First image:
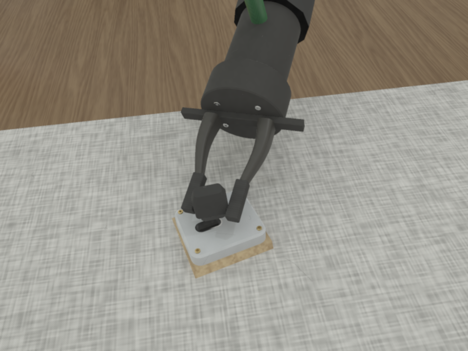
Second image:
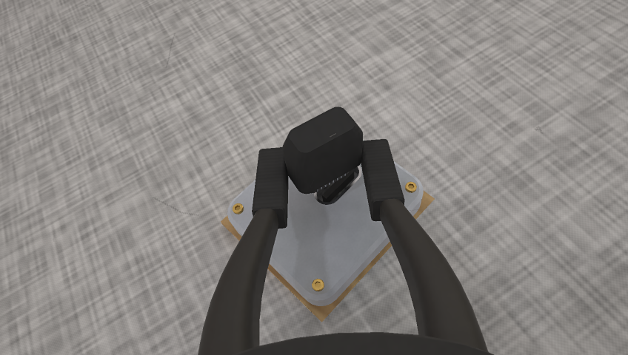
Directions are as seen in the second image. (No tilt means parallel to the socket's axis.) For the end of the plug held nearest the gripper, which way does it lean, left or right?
right
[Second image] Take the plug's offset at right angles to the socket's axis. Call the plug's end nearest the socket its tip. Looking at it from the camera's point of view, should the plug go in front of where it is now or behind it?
behind
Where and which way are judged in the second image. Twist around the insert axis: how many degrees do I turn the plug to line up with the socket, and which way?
14°, counterclockwise
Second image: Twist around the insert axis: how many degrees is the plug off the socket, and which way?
14°, clockwise
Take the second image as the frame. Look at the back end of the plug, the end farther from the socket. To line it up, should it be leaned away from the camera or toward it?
Toward it
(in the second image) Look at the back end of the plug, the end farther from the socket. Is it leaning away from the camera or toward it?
Away
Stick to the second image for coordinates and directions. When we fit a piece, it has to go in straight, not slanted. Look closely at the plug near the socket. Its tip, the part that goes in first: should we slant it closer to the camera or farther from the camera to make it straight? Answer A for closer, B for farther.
B
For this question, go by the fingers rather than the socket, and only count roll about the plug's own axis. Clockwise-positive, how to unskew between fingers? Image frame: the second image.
+28°
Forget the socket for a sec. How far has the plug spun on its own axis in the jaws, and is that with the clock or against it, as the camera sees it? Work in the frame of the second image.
28 degrees against the clock
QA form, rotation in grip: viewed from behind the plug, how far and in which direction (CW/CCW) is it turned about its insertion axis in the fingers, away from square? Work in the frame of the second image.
28° CCW
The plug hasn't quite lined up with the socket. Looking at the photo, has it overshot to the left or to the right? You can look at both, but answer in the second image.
It has overshot to the left.
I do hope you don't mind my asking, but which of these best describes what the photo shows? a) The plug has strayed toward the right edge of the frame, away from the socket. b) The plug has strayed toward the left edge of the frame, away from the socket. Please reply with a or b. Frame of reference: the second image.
b
